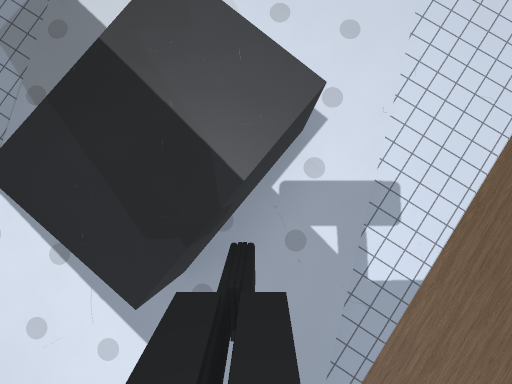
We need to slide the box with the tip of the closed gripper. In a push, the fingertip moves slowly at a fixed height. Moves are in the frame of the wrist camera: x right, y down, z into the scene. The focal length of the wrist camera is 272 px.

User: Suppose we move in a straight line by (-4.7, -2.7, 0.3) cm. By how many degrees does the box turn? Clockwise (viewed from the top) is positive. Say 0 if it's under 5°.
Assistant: 22
